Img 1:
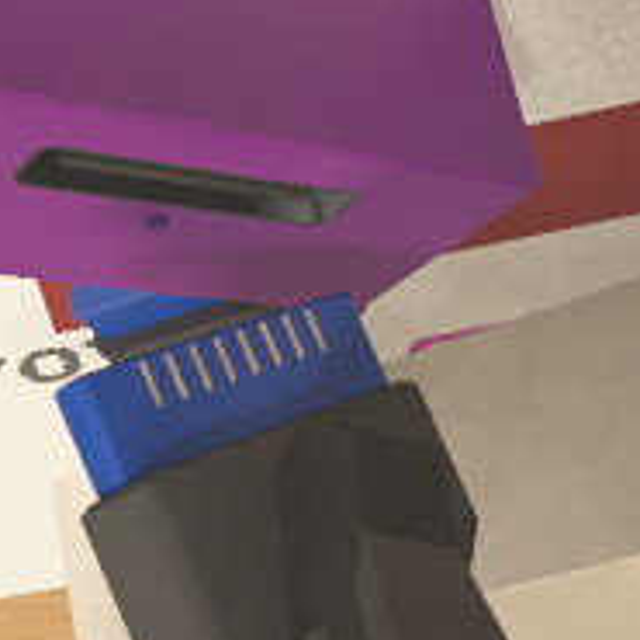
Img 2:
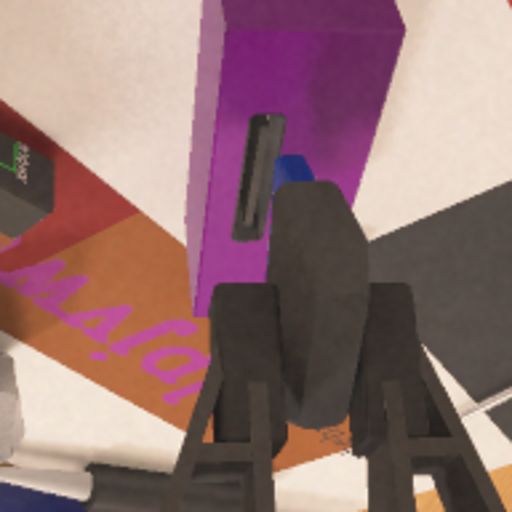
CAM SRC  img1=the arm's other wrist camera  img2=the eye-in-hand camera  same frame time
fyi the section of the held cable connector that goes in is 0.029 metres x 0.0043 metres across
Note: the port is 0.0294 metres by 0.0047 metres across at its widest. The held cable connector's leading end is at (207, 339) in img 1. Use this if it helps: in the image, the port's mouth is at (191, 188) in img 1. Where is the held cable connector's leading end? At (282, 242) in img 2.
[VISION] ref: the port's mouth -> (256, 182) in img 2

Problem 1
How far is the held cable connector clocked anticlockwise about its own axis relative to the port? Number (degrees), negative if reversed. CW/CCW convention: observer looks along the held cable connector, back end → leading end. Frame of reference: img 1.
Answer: 0

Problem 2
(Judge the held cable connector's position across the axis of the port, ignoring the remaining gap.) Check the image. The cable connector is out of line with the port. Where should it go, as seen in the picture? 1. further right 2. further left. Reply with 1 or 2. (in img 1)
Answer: 1

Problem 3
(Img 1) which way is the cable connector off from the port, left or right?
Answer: left

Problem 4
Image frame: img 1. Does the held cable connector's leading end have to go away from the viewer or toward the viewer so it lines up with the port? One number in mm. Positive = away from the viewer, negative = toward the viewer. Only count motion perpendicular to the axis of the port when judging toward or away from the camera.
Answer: -2.1

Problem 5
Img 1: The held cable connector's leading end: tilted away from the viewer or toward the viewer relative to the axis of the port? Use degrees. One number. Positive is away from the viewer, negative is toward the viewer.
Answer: -15

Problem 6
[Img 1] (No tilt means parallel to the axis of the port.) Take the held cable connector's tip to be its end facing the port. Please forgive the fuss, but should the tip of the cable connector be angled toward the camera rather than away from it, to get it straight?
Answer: No

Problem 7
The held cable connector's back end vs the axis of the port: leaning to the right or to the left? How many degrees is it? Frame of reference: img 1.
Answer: 12° right

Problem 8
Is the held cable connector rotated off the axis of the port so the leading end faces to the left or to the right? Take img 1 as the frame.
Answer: left
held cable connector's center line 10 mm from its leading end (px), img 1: (259, 458)
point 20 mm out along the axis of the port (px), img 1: (239, 427)
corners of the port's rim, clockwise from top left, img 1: (42, 147), (357, 196), (320, 224), (12, 181)
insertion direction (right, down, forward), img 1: [-0.13, -0.94, 0.31]
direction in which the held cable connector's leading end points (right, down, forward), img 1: [-0.39, -0.92, 0.09]
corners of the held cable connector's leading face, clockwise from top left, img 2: (274, 154), (305, 153), (288, 318), (261, 320)
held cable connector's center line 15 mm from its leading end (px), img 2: (308, 305)
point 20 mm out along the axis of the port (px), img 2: (273, 291)
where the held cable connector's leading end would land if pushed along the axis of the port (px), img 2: (271, 180)
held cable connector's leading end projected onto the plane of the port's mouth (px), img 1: (180, 204)
